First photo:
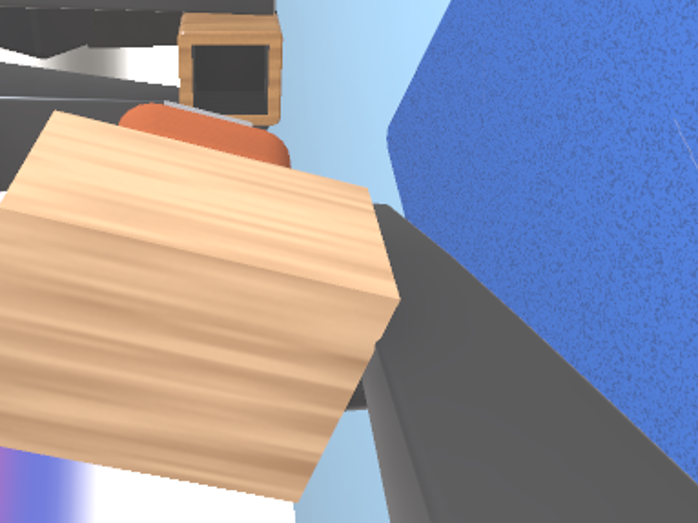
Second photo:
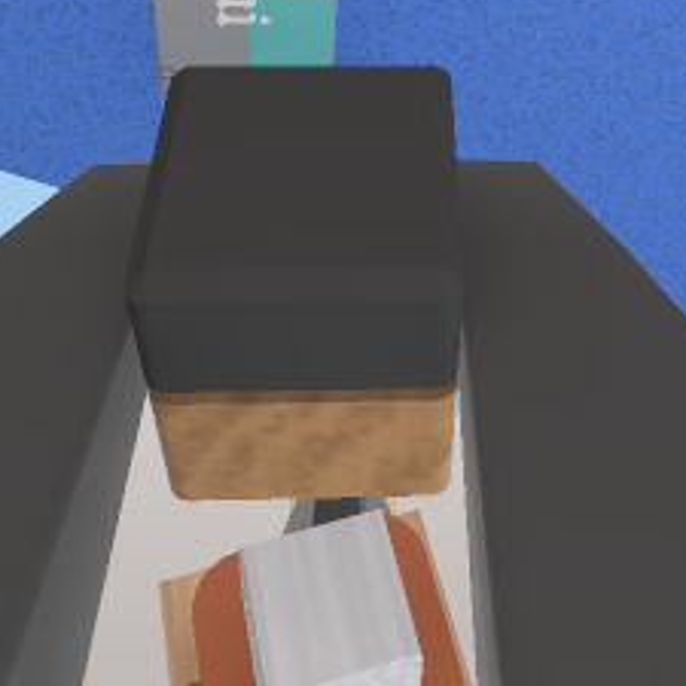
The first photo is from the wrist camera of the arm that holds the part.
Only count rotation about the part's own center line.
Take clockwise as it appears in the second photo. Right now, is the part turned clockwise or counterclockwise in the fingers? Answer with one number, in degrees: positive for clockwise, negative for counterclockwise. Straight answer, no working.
-15.3
